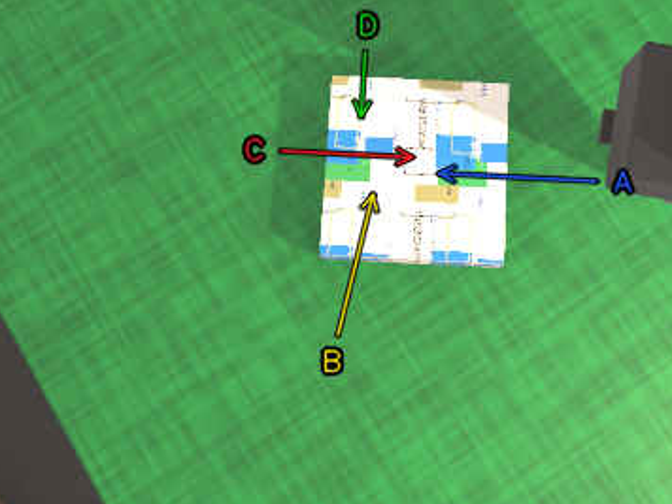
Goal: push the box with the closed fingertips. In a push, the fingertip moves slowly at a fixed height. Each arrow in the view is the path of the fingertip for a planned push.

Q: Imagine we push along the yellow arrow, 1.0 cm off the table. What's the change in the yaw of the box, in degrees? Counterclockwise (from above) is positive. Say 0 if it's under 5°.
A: -17
